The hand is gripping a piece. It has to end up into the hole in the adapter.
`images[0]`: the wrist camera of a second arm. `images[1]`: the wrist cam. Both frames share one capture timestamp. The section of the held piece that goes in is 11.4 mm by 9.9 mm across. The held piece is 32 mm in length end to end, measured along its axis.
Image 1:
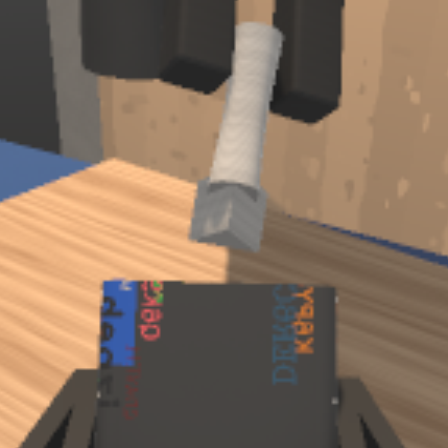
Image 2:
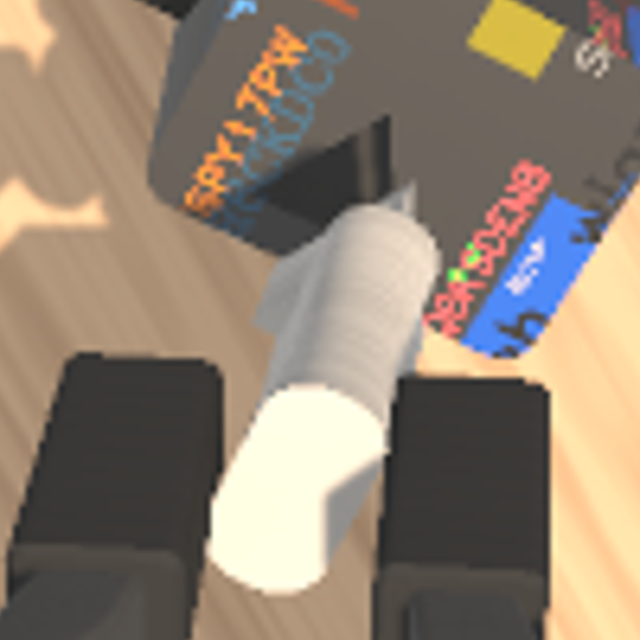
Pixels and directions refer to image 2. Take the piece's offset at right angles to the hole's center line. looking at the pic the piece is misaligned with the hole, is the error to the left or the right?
to the right

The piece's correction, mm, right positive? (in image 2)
-2.1 mm

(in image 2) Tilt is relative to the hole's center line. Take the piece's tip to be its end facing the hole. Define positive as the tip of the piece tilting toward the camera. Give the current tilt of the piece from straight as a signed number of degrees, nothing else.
-2.4

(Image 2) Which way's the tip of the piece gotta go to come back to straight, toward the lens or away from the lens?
Toward

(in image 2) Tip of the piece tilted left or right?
Right

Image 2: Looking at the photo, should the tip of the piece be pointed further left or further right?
It should be pointed further left.
